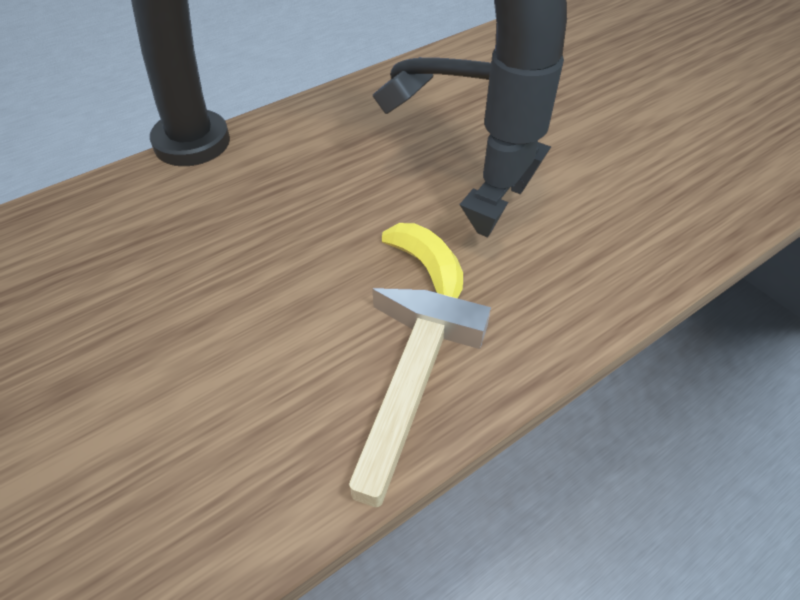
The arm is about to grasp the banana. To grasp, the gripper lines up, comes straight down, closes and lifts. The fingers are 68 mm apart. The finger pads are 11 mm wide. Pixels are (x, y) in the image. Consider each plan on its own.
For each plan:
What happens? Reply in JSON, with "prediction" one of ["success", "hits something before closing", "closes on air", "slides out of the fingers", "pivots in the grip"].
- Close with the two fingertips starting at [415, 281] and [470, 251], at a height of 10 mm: {"prediction": "success"}
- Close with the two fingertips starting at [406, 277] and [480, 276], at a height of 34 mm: {"prediction": "closes on air"}
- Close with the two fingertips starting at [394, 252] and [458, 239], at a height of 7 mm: {"prediction": "success"}
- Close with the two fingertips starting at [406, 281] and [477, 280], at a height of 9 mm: {"prediction": "success"}
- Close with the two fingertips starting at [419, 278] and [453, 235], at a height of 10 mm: {"prediction": "success"}
